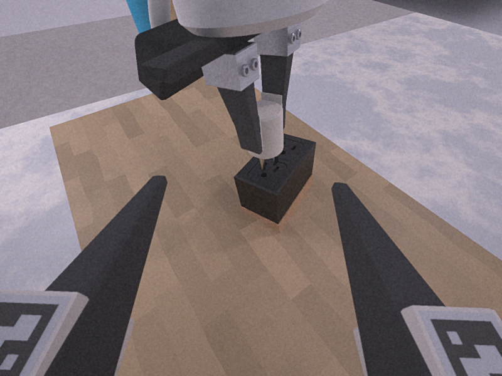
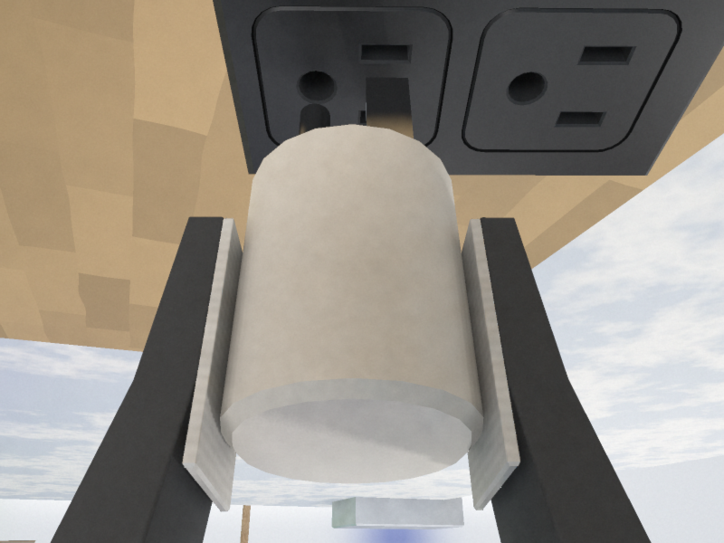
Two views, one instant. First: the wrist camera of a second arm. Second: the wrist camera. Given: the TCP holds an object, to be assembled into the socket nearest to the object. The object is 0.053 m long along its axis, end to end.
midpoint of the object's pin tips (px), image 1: [266, 165]
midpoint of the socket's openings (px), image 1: [267, 170]
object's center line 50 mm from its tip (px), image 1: [262, 113]
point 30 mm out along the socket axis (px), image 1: [264, 143]
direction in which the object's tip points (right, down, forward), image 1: [0.13, 0.65, 0.75]
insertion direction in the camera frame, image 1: [0.13, 0.65, 0.75]
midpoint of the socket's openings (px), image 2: [352, 87]
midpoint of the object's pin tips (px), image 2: [352, 113]
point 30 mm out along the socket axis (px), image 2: [352, 228]
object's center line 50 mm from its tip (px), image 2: [352, 417]
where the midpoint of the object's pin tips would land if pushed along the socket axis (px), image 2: [352, 87]
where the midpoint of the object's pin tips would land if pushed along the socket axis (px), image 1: [267, 170]
